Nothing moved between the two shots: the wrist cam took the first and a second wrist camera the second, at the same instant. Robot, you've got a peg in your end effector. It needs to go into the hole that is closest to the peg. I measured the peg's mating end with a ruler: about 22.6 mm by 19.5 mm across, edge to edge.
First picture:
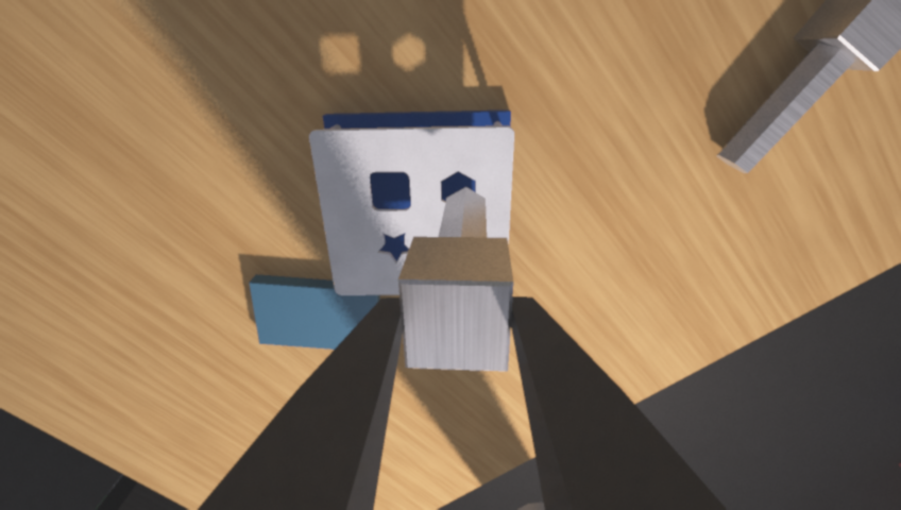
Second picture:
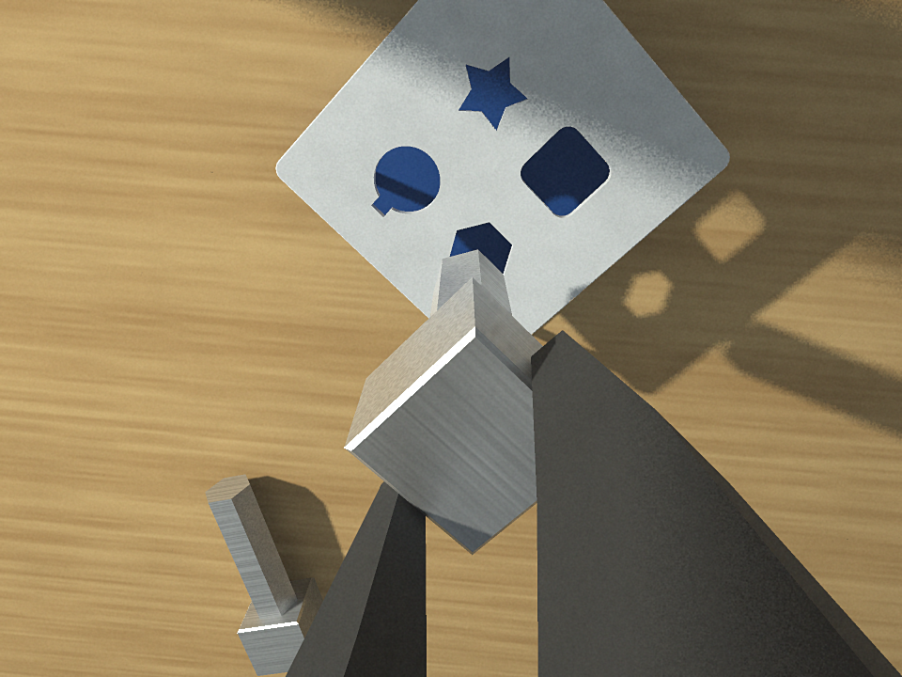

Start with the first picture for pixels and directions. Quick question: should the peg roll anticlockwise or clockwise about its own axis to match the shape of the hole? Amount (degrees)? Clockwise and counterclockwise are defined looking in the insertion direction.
0°

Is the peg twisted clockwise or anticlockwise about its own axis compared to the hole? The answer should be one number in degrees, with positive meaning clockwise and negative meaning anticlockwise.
0

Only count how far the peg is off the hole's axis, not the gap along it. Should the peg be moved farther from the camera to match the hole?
No

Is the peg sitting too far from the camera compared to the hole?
Yes

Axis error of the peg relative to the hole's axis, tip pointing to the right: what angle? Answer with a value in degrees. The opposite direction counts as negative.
3

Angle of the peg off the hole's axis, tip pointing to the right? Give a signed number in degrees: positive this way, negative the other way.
3

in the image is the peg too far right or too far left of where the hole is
too far right
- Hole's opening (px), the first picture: [458, 190]
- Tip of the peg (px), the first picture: [466, 208]
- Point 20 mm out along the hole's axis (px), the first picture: [458, 202]
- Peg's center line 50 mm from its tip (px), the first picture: [462, 251]
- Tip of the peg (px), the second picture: [468, 283]
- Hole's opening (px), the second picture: [480, 253]
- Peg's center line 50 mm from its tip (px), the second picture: [470, 342]
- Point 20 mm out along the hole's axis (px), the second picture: [479, 271]
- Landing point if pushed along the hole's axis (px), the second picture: [470, 259]
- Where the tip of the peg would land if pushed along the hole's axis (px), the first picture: [464, 192]
